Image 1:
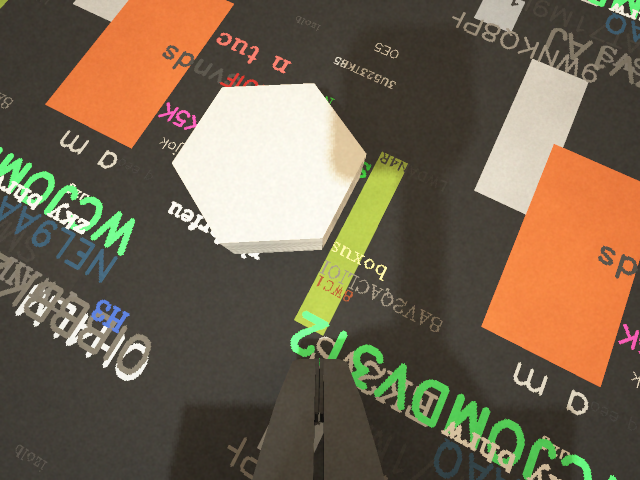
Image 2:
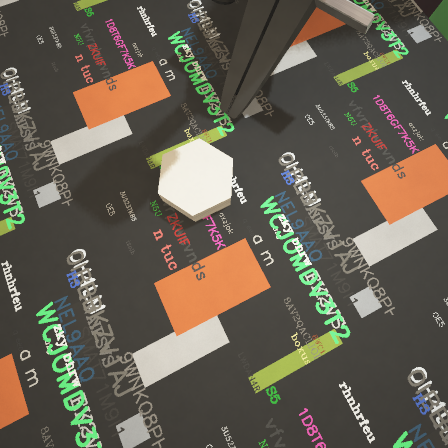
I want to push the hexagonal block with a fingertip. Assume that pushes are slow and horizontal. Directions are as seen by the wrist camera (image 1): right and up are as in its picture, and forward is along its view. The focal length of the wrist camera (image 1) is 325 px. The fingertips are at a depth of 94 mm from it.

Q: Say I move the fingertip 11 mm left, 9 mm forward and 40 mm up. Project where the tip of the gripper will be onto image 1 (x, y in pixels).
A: (283, 224)

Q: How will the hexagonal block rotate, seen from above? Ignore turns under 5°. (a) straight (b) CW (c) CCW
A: a

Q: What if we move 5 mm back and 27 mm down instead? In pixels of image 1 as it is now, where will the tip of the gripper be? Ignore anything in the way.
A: (319, 469)

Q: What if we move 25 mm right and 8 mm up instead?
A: (405, 334)
